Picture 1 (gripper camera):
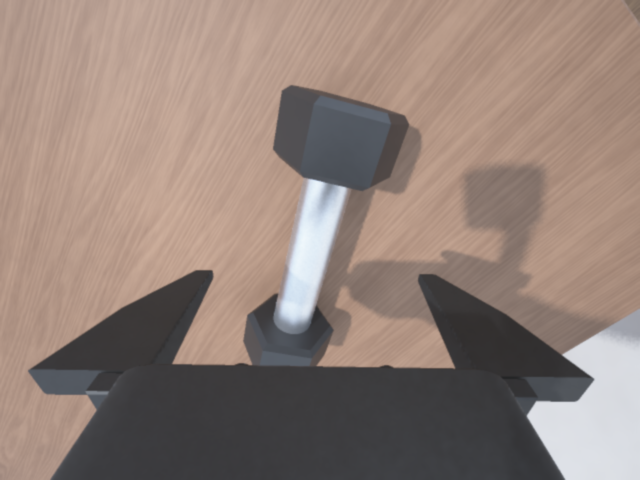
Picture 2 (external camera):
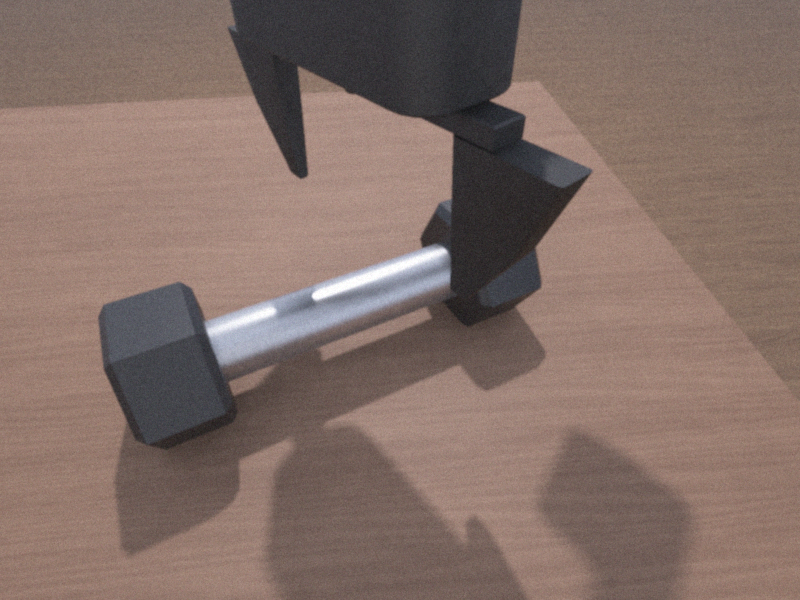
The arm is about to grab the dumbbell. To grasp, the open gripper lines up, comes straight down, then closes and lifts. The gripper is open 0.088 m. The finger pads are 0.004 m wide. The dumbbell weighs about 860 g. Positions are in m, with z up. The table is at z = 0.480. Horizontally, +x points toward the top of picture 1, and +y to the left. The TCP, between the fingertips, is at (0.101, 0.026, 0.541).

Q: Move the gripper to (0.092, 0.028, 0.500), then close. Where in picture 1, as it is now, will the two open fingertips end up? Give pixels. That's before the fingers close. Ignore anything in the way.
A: (236, 243) and (390, 246)

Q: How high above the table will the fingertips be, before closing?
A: 0.020 m

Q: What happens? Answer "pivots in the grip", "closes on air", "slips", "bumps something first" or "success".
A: success
